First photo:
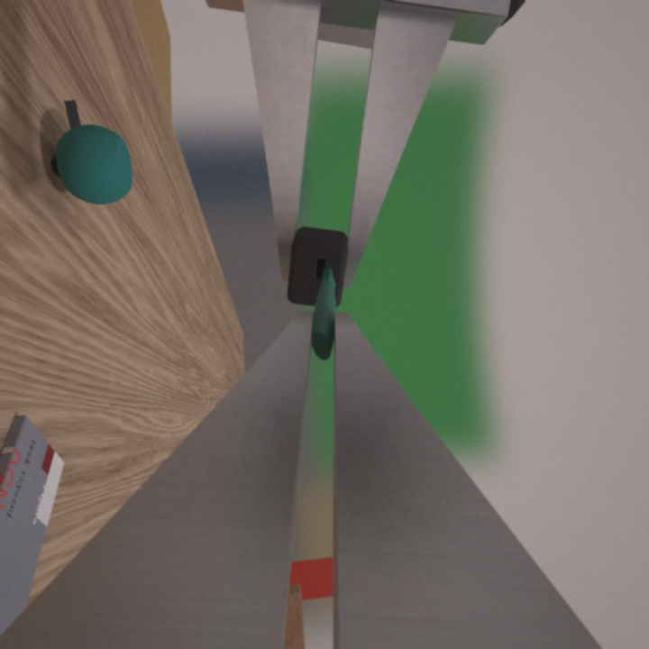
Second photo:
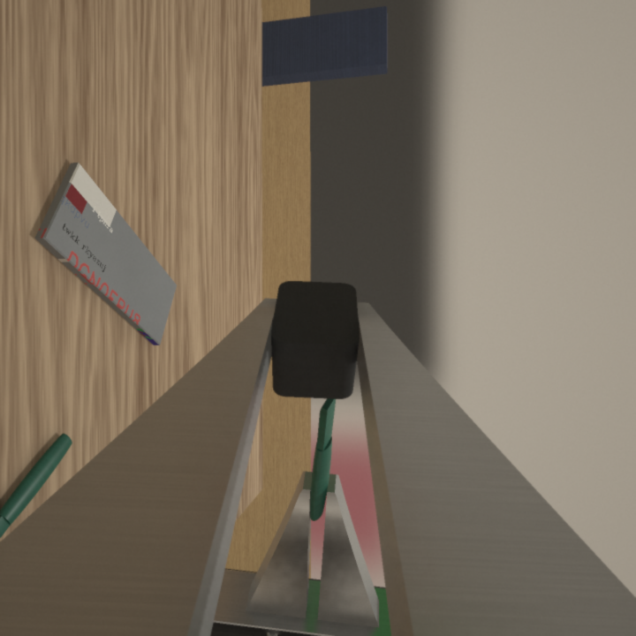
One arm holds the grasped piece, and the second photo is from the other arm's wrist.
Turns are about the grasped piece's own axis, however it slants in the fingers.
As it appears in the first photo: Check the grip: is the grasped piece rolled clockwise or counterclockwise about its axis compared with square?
counterclockwise
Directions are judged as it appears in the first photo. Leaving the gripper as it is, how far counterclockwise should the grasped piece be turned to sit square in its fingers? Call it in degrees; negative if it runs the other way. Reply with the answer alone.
-20
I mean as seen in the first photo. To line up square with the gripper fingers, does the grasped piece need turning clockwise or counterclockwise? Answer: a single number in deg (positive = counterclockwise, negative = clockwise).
-20
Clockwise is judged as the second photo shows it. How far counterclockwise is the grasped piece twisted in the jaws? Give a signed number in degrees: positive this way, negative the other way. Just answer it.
-20
